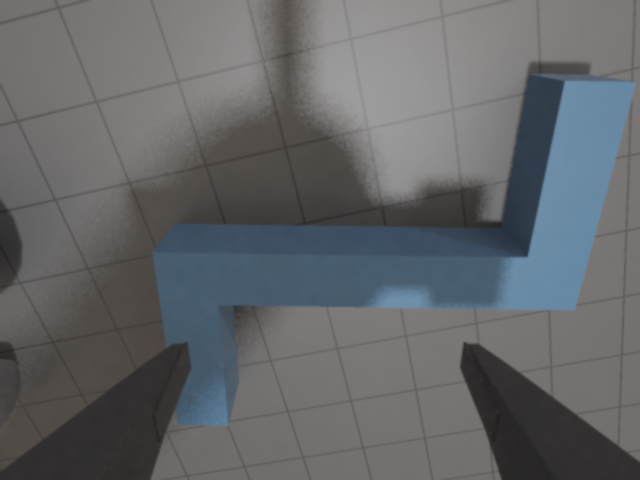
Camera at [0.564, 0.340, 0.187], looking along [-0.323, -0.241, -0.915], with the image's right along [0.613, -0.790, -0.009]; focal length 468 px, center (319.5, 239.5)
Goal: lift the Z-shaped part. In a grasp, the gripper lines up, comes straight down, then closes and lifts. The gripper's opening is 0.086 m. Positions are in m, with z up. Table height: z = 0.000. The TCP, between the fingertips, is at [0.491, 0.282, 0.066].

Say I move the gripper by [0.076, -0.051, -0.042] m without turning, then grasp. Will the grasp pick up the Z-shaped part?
Yes.

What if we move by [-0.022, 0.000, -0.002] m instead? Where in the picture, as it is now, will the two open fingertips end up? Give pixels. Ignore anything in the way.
[157, 392] and [412, 392]

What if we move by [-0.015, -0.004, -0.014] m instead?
[188, 363] and [428, 363]

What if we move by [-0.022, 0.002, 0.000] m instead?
[148, 394] and [407, 394]
